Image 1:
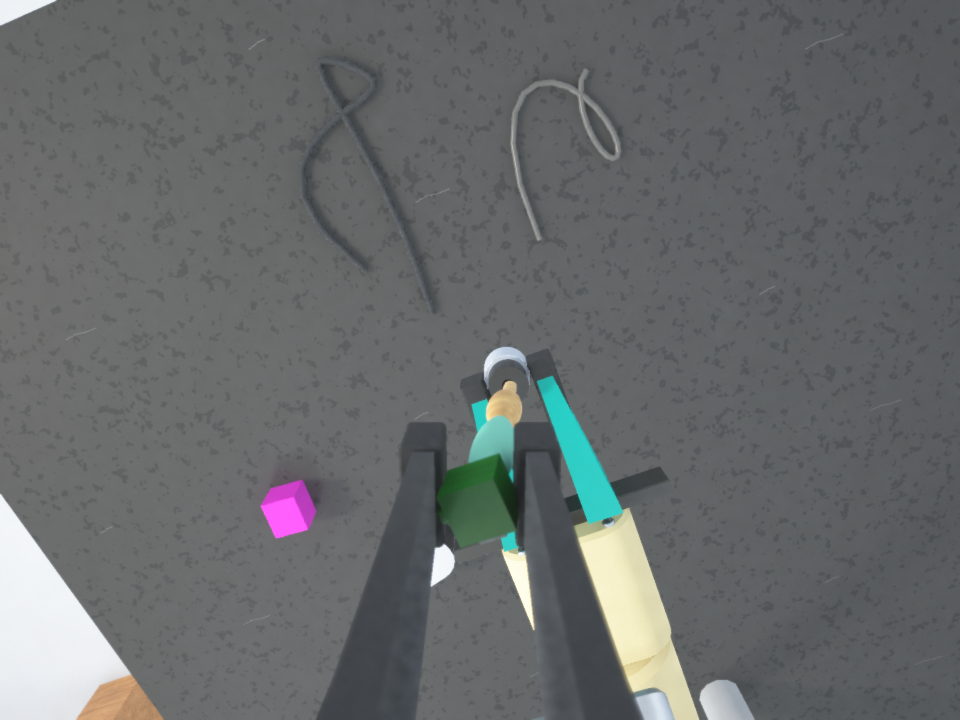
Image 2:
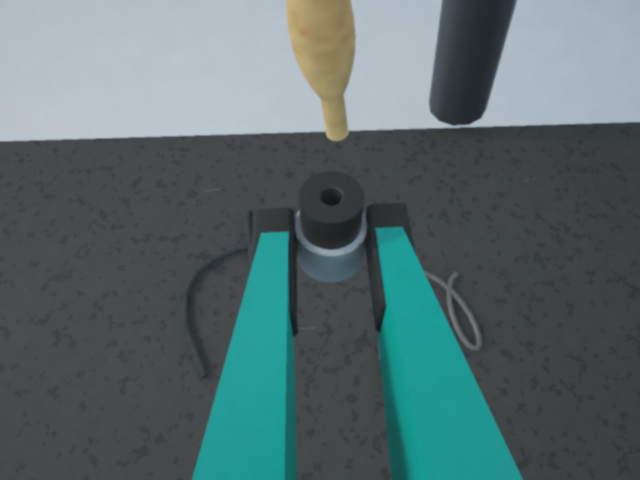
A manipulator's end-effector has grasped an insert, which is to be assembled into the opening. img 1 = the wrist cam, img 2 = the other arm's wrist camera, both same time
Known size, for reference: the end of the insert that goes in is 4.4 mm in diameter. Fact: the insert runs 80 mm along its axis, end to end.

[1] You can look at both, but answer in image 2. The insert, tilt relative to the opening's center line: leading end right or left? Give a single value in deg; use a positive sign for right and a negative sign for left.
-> +7.9
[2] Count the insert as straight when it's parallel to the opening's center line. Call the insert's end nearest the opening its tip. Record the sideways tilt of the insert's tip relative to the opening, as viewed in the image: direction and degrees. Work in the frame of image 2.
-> Right, 7.9°
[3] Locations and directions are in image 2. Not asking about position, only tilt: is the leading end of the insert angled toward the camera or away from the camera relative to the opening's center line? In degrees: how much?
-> 0.7 degrees toward
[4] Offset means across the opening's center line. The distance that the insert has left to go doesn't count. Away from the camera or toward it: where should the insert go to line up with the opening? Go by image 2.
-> Toward it
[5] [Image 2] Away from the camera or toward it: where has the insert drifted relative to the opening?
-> Away from it
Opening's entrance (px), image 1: (508, 386)
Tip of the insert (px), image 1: (510, 386)
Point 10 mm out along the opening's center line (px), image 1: (510, 394)
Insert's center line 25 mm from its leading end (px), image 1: (503, 414)
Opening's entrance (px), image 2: (331, 196)
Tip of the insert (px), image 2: (337, 133)
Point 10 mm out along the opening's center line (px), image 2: (331, 164)
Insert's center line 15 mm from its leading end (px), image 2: (327, 67)
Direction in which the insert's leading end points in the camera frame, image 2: [0.15, 0.55, 0.82]
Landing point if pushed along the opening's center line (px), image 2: (336, 181)
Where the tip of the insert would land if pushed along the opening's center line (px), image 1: (508, 374)
